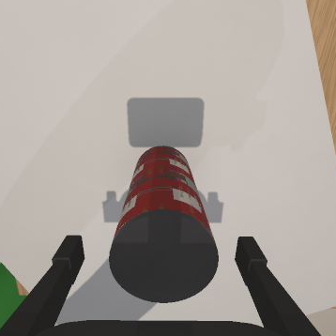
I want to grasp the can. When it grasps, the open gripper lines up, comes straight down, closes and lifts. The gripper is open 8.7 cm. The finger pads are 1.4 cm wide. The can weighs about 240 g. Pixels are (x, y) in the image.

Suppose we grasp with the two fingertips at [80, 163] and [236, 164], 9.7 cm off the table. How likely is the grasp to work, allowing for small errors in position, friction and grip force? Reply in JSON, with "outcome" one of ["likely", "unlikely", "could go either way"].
{"outcome": "unlikely"}
